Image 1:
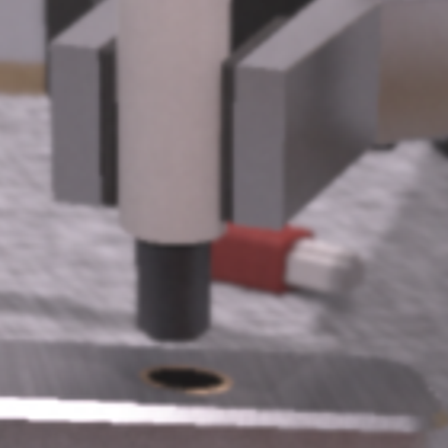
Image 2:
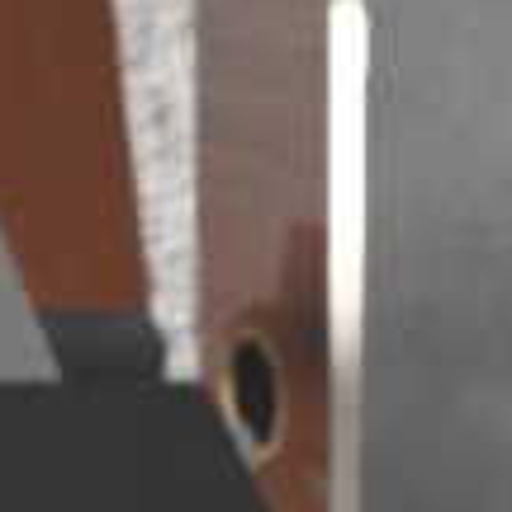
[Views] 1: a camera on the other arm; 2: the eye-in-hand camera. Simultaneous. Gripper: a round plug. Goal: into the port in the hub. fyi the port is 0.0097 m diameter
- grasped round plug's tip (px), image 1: (173, 335)
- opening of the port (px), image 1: (186, 379)
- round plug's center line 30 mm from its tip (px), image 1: (173, 95)
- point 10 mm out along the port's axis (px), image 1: (191, 302)
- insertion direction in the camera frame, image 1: [-0.13, 0.92, 0.38]
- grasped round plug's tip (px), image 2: (156, 359)
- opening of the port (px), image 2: (253, 392)
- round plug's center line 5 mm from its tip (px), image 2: (99, 360)
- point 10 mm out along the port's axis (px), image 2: (141, 404)
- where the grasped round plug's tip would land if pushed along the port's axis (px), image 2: (231, 352)
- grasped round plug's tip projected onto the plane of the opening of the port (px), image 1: (169, 388)
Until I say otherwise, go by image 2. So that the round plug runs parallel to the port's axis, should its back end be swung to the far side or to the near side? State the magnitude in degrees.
near side, 3 degrees
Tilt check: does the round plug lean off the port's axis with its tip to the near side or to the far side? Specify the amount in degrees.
near side, 3 degrees
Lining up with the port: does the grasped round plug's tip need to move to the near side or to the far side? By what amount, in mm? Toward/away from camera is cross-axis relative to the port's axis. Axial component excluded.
near side, 3.6 mm
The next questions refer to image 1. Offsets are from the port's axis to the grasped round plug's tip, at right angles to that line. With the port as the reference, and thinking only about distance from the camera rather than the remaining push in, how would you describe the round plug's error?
Closer to the camera than the target
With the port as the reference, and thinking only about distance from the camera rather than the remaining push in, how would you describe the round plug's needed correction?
Further from the camera
